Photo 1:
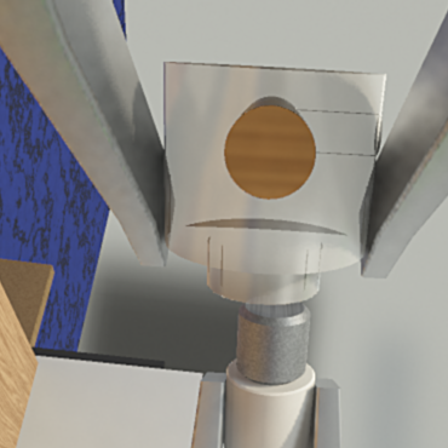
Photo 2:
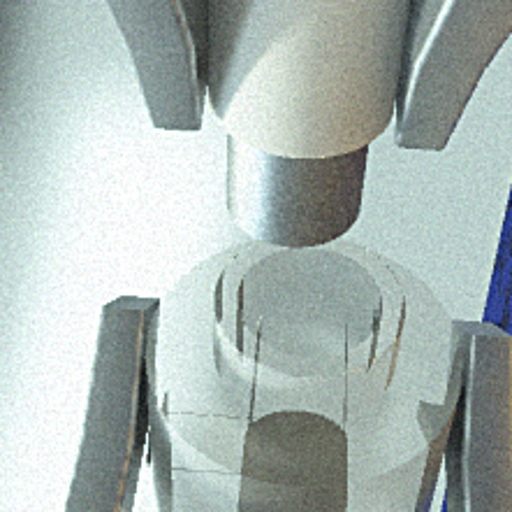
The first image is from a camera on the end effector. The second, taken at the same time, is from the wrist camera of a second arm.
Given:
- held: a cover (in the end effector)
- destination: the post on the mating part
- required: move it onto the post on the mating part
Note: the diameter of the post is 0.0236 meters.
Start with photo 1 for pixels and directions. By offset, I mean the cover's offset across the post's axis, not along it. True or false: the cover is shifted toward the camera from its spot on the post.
True
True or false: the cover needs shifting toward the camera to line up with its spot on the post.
False
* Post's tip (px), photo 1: [274, 306]
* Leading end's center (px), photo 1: [263, 284]
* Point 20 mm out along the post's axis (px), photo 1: [278, 247]
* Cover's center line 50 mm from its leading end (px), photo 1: [272, 110]
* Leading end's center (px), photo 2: [310, 299]
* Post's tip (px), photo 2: [292, 207]
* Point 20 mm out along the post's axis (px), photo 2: [287, 284]
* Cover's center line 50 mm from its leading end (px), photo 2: [294, 463]
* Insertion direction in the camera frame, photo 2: [0.07, -0.75, -0.66]
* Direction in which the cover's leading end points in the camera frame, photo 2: [0.07, -0.75, -0.66]
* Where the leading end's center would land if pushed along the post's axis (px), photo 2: [314, 254]
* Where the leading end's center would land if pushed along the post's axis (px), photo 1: [261, 318]
